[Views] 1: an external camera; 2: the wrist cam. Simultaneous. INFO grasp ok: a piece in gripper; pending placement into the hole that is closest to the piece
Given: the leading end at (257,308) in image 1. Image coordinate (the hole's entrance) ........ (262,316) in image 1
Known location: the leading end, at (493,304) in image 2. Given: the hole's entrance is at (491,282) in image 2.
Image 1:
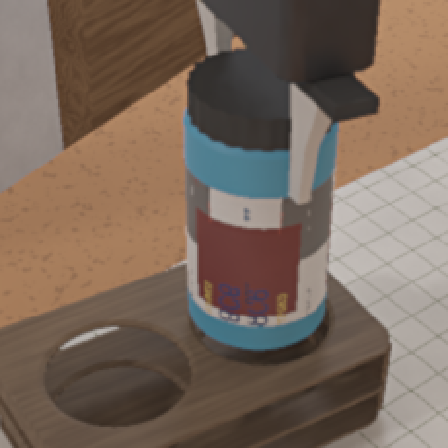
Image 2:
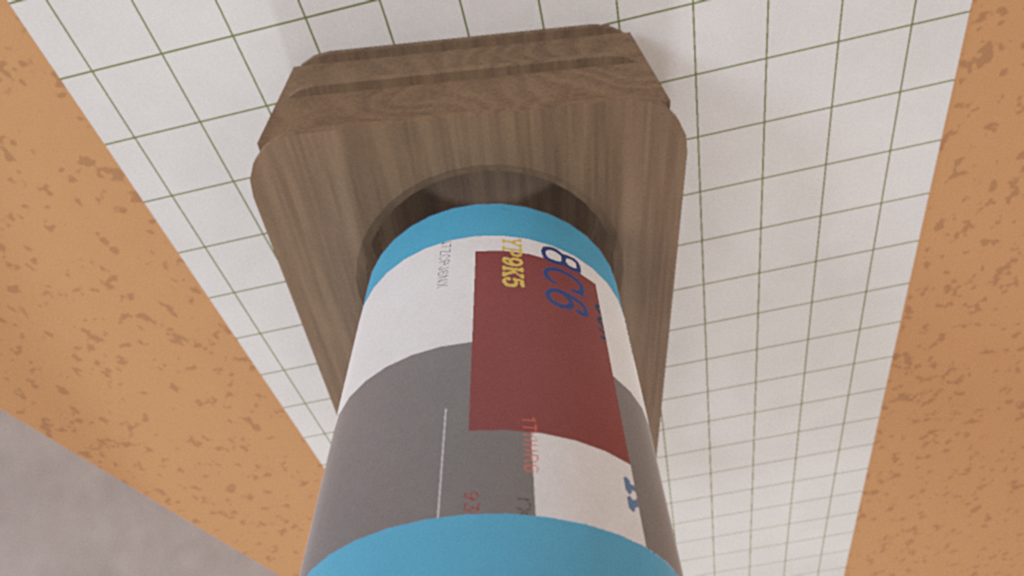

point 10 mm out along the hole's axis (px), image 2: (493,312)
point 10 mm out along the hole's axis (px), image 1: (262,297)
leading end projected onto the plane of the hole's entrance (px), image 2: (492,290)
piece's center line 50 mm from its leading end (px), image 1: (259,201)
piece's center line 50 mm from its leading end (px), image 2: (492,505)

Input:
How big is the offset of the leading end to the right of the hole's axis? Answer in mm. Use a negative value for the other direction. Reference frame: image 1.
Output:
-2

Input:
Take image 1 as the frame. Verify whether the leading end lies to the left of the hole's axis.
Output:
yes

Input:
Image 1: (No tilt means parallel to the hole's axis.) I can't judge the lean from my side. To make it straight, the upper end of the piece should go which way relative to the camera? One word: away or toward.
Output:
toward

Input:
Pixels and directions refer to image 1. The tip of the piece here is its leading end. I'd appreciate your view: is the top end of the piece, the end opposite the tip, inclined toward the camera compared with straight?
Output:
No
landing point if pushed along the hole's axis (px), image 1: (256,317)
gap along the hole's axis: 5 mm

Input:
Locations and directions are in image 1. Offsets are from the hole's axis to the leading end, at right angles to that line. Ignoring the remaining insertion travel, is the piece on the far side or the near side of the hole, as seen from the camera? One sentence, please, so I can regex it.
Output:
It is on the near side.

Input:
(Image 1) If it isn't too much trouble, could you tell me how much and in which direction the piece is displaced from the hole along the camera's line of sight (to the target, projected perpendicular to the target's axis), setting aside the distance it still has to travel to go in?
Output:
1 mm toward the camera
